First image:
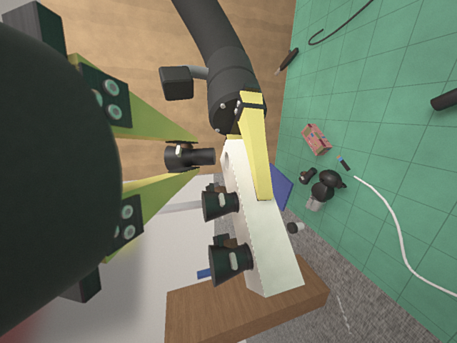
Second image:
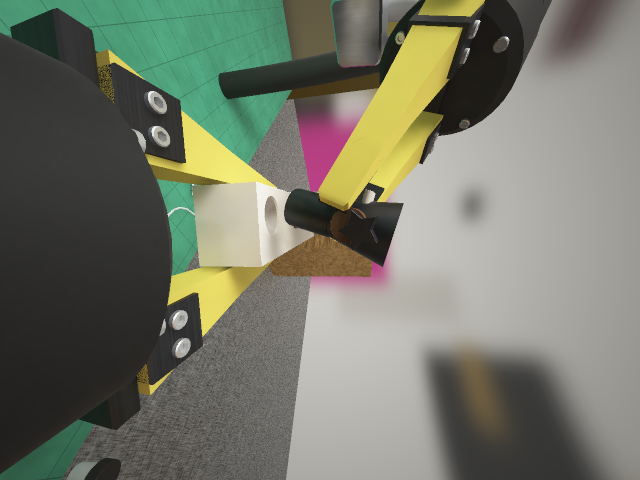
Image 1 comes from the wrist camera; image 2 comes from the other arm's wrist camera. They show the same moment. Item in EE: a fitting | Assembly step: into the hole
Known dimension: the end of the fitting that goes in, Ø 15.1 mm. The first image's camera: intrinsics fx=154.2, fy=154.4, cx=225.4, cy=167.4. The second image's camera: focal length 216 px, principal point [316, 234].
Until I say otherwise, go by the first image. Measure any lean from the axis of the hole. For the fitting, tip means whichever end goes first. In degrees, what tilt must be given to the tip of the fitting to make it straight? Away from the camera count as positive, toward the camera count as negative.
+20.8°
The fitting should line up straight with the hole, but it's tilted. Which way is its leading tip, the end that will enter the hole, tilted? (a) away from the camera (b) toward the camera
b
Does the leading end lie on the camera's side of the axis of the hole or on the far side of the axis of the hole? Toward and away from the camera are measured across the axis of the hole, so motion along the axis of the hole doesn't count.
Camera's side
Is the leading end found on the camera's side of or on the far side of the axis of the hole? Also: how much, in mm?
Camera's side, 1 mm
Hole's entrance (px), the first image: [226, 160]
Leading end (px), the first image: [214, 156]
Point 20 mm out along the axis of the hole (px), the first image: [203, 162]
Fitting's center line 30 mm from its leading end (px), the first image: [180, 158]
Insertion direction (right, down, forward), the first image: [0.96, -0.07, 0.27]
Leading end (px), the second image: [293, 206]
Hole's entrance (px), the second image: [272, 215]
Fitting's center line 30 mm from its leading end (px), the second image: [366, 227]
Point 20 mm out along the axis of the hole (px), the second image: [318, 214]
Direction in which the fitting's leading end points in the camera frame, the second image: [-0.90, -0.30, 0.32]
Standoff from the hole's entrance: 11 mm
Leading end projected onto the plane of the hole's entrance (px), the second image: [269, 207]
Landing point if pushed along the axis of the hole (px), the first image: [226, 155]
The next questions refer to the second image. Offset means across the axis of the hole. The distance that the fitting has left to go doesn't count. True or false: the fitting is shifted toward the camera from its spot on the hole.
True
